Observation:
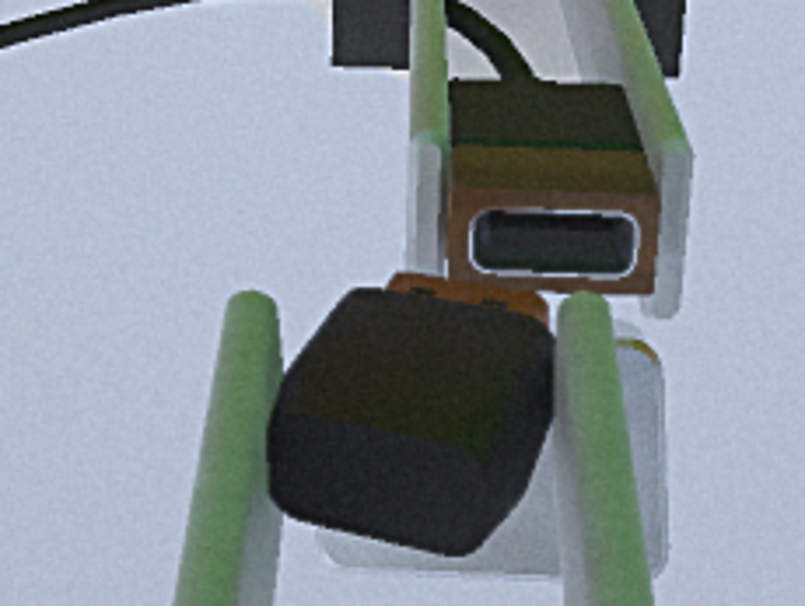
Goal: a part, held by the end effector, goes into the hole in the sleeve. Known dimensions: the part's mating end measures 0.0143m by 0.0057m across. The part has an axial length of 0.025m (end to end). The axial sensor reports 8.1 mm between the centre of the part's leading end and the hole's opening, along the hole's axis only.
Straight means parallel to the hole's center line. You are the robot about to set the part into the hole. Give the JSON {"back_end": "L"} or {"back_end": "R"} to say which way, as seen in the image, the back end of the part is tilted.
{"back_end": "L"}
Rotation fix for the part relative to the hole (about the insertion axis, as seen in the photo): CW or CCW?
CW
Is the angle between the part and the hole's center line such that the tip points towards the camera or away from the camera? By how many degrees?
away, 9.4°
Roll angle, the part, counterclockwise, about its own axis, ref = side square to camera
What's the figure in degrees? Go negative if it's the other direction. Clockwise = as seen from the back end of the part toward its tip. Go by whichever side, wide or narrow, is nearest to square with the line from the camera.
26.1
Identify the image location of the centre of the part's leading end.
(468, 311)
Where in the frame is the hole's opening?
(553, 242)
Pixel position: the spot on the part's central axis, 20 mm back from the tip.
(394, 444)
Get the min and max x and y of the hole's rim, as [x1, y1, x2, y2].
[472, 210, 634, 274]
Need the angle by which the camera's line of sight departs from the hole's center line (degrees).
33.2°
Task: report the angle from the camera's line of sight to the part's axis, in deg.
31.6°
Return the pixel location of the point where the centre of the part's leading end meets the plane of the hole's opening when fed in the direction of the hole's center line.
(465, 256)
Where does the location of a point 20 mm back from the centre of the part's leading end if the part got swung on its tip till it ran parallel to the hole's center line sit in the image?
(478, 486)
